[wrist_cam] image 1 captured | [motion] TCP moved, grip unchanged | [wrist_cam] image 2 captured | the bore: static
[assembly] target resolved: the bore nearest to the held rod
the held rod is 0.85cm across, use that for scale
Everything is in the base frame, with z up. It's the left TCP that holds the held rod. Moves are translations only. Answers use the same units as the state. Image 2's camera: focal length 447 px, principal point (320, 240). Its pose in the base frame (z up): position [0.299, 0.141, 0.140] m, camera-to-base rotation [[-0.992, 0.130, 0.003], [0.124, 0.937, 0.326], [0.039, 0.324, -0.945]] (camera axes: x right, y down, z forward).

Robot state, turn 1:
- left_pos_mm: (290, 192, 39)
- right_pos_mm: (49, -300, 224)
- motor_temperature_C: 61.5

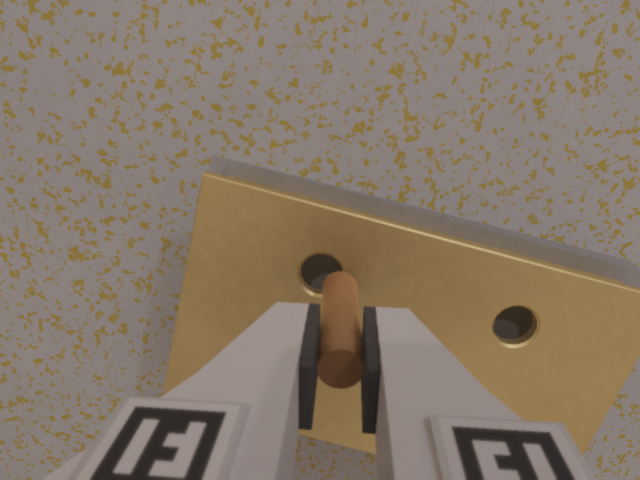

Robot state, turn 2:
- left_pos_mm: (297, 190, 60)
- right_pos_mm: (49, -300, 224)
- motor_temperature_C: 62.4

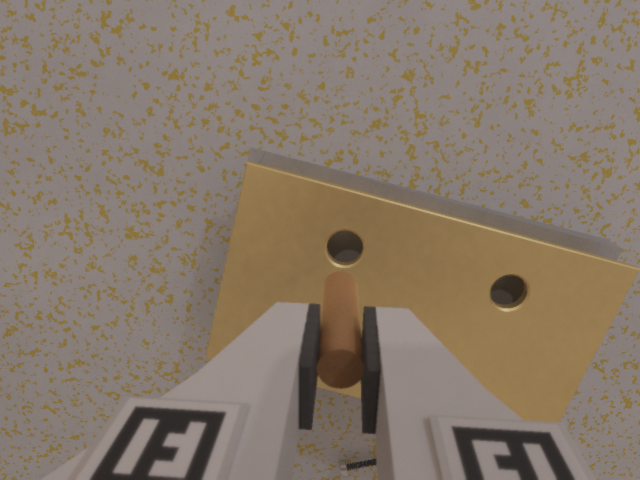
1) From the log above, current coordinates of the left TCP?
(297, 190, 60)
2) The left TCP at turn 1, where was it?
(290, 192, 39)
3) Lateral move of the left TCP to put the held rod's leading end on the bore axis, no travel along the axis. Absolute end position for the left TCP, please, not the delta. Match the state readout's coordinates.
(296, 188, 60)
